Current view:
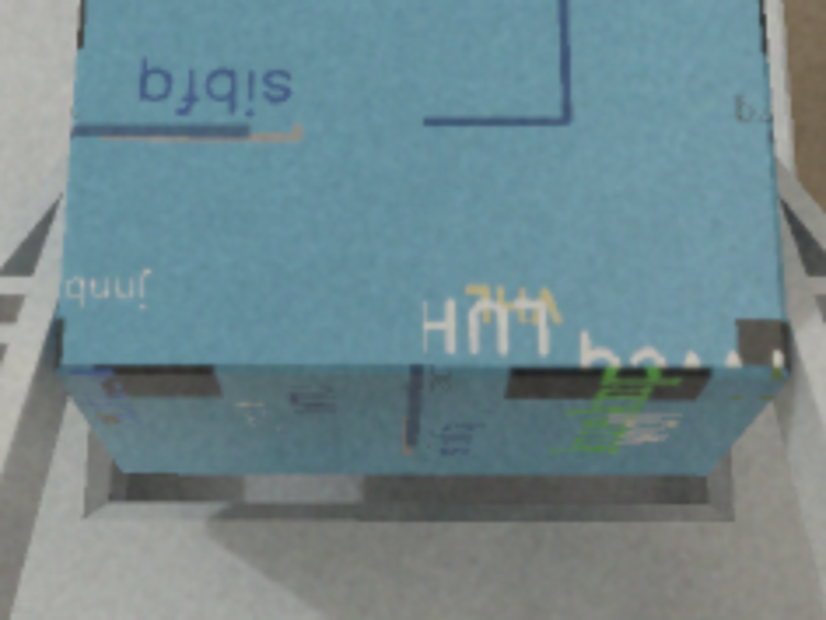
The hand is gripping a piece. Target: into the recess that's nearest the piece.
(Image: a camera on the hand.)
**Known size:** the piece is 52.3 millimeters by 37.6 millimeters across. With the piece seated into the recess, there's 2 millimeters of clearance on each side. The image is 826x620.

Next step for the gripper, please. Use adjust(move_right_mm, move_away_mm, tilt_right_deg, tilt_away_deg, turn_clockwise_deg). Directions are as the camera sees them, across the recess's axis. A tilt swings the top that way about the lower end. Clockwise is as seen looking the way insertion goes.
adjust(-0.5, 0.9, 0, 0, 0)

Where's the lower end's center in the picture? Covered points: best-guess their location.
(416, 275)

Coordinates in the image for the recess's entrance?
(410, 284)

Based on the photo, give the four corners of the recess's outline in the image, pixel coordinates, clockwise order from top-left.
(130, 85), (689, 89), (712, 500), (105, 498)

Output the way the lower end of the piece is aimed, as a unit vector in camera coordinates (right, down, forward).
[-0.02, 0.34, 0.94]

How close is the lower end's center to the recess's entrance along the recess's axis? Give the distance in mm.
6 mm

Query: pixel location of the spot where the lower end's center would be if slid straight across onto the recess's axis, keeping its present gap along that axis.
(411, 265)

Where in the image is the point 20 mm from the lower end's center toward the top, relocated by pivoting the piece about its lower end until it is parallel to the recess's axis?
(419, 203)

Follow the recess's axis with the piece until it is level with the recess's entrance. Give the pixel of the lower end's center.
(414, 294)

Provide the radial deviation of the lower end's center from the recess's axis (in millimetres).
1
